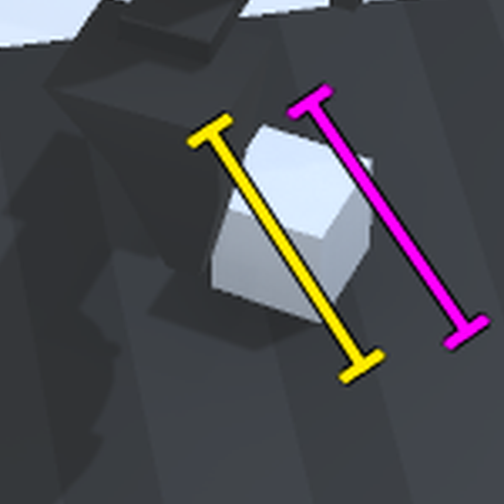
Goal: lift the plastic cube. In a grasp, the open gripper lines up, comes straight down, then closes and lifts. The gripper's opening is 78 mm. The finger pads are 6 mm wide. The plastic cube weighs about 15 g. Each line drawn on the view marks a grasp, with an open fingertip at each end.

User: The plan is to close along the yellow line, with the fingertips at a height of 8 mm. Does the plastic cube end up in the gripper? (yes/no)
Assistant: yes
